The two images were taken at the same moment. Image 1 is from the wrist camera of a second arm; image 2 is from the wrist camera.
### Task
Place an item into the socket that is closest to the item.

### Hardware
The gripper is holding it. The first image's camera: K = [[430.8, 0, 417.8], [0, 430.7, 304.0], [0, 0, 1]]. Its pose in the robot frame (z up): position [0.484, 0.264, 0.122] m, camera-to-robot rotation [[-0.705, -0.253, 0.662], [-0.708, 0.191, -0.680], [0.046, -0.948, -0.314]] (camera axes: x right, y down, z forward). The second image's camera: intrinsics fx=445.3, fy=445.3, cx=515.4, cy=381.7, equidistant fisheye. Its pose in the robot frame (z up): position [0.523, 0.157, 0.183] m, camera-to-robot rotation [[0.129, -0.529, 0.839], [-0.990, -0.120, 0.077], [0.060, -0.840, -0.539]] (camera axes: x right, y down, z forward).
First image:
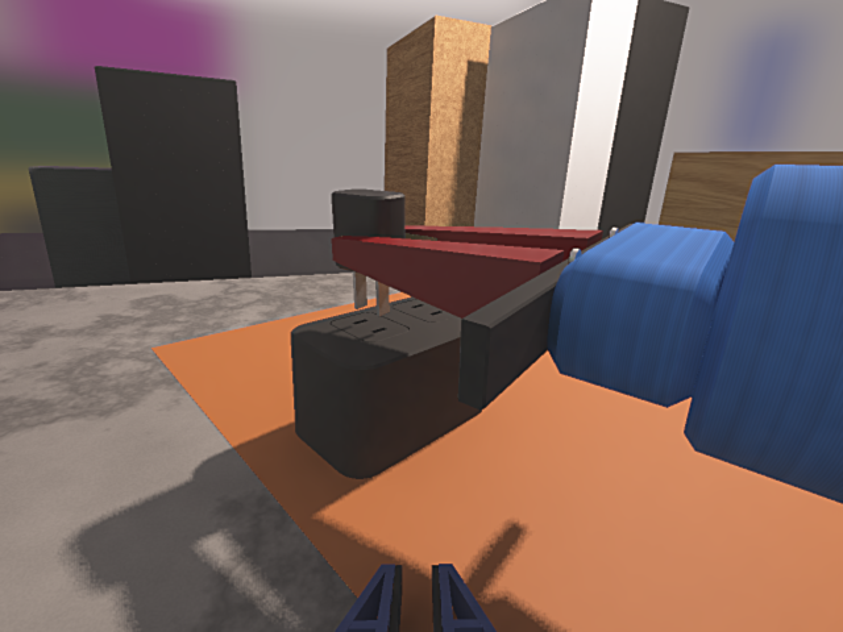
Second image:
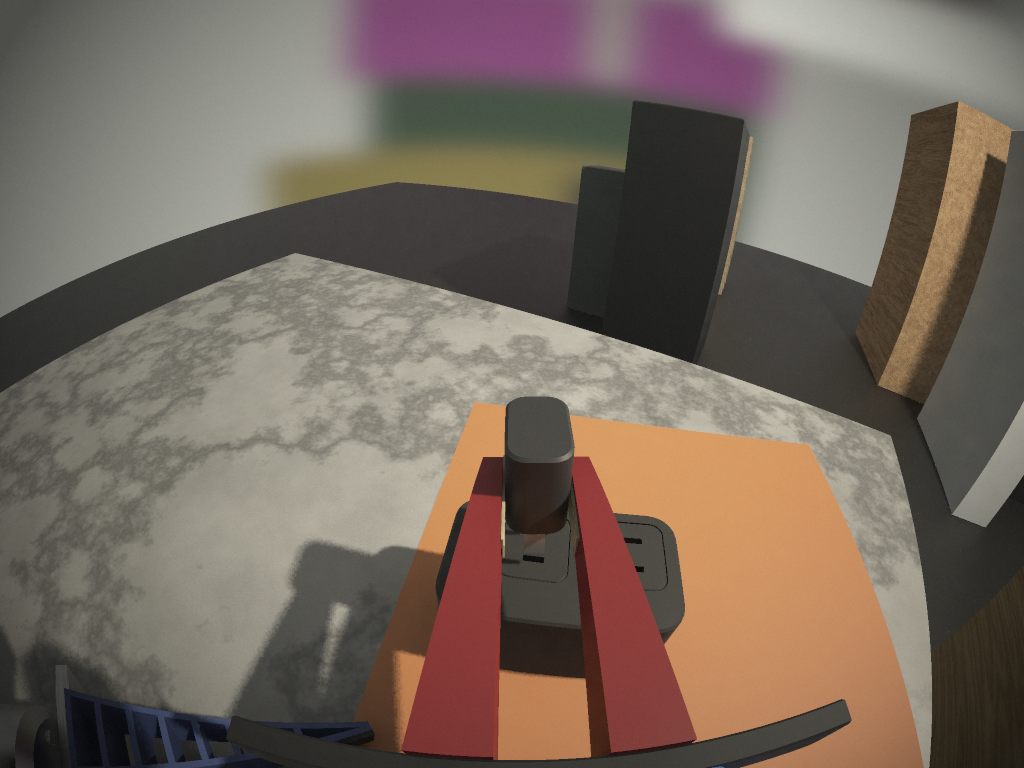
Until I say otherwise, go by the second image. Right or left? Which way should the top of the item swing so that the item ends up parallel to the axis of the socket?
Right
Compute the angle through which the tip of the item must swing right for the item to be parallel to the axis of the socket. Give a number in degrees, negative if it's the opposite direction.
-3.5
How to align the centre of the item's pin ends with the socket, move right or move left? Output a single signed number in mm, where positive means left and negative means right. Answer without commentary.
-0.9
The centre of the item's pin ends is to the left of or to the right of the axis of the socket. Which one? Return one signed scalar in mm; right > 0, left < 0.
-0.9
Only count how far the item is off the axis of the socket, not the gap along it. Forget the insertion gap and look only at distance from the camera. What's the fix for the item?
Move it away from the camera.
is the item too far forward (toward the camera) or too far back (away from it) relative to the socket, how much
too far forward, 2.6 mm
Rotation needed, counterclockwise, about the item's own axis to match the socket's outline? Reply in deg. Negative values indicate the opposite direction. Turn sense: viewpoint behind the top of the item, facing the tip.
-7.4
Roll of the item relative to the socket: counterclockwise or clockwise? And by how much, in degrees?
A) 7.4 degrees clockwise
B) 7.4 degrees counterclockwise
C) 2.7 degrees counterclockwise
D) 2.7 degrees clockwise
B
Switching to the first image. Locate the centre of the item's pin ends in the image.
[371, 311]
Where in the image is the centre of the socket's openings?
[369, 325]
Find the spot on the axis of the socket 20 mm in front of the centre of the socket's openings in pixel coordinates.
[370, 280]
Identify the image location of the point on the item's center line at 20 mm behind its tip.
[370, 264]
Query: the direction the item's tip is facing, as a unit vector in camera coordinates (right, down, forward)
[0.00, 0.93, 0.36]
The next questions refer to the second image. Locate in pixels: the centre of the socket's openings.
[535, 544]
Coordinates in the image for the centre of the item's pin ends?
[533, 536]
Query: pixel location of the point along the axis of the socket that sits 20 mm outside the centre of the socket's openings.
[540, 508]
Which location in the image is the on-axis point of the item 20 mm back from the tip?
[535, 497]
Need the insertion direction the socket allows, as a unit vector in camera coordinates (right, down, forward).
[-0.06, 0.84, 0.54]
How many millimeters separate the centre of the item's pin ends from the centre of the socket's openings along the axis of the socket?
7.7 mm
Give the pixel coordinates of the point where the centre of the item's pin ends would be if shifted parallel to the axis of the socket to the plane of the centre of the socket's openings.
[531, 550]
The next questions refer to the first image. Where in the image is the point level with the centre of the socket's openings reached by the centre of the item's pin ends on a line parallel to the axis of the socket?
[371, 328]
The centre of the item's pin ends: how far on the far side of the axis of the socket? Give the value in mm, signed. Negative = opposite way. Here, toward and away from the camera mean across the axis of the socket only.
-2.7
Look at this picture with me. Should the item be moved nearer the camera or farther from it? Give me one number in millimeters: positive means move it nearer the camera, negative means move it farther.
-2.7 mm
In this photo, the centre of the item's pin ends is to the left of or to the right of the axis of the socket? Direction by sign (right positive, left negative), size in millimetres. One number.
+0.9
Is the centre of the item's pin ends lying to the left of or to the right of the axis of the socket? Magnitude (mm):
0.9 mm right
